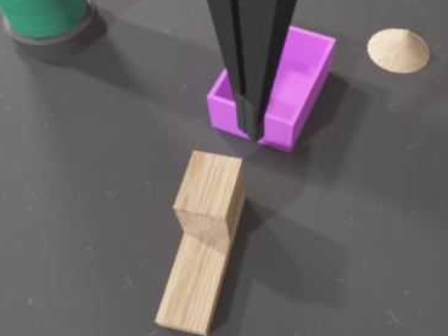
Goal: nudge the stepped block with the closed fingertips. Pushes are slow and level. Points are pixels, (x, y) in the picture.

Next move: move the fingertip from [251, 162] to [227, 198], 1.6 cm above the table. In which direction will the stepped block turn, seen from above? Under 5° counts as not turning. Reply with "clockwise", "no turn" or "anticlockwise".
no turn
